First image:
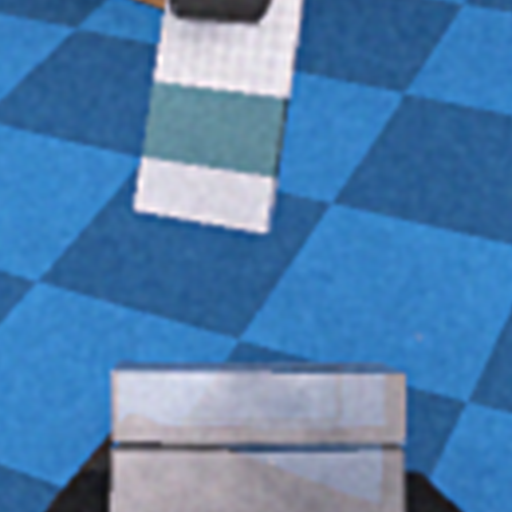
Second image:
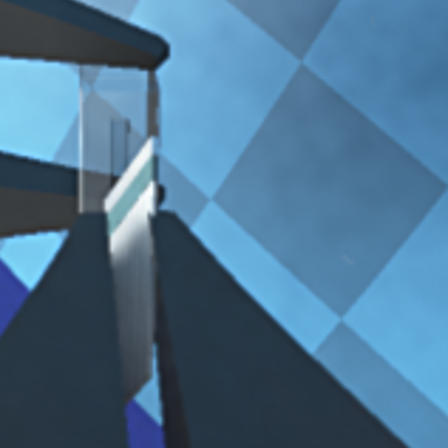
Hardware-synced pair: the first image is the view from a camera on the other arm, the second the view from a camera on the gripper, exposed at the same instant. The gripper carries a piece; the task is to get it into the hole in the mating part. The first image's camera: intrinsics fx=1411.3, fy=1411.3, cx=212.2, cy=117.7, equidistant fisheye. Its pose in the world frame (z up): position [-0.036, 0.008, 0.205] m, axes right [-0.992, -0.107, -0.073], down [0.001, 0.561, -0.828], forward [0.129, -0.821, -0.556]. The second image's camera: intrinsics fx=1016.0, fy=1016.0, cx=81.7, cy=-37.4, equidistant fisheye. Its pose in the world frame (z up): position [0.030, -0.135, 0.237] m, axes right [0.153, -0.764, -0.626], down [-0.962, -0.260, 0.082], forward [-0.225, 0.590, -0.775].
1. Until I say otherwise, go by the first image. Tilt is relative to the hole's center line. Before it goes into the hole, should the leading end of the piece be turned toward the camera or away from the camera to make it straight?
toward
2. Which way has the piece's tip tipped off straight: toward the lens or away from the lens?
Away from the lens, by 4.7°.
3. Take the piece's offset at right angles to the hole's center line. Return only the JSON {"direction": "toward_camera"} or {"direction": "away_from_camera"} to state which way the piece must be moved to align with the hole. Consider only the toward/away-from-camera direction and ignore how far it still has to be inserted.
{"direction": "toward_camera"}
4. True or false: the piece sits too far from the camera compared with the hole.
True
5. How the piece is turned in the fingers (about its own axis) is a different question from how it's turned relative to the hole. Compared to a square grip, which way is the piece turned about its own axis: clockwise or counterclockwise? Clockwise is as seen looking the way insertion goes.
Clockwise
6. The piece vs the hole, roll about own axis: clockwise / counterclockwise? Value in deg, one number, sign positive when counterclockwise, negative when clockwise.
-30.0
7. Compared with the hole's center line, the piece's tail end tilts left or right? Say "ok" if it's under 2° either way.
Right
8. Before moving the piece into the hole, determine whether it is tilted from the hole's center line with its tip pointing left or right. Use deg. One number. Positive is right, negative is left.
-7.8
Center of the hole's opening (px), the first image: (255, 367)
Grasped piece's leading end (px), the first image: (200, 221)
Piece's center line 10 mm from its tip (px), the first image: (220, 88)
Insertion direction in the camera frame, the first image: [-0.01, 0.99, -0.10]
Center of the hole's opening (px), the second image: (120, 164)
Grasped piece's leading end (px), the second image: (131, 170)
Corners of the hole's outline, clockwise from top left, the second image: (113, 122), (128, 122), (127, 205), (112, 205)
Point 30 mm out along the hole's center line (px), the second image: (133, 279)
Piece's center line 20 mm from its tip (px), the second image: (125, 270)
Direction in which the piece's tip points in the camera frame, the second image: [0.07, -0.36, 0.93]
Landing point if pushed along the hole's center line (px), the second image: (126, 135)
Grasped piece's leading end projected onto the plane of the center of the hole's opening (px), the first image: (198, 366)
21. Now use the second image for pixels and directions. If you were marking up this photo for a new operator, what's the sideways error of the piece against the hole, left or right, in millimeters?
Right, 1.3 mm
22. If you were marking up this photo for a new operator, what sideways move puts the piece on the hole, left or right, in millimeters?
Left, 1.3 mm
